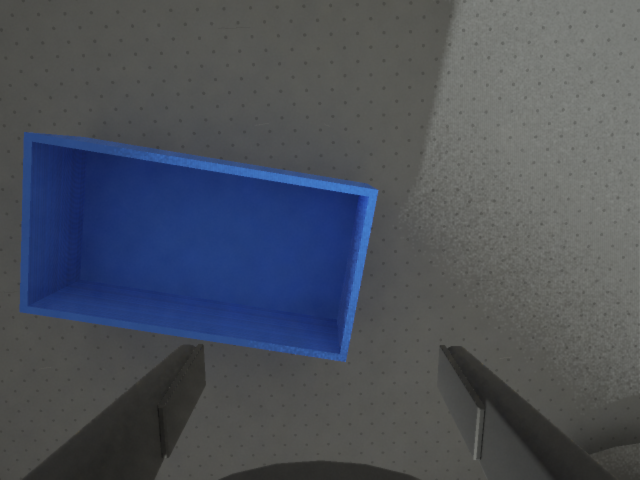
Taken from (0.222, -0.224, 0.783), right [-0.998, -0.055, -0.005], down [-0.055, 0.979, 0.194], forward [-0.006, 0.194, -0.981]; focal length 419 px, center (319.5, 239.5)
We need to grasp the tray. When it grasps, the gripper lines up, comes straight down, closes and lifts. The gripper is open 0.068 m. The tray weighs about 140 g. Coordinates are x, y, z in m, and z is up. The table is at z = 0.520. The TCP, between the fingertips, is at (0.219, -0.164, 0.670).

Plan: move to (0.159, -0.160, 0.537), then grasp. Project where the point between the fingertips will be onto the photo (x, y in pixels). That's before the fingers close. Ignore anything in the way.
(421, 269)

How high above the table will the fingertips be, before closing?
0.017 m

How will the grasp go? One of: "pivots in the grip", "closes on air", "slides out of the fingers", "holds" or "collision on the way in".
collision on the way in

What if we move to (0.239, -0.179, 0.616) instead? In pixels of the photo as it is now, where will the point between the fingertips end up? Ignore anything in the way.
(275, 265)

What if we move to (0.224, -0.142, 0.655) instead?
(303, 403)
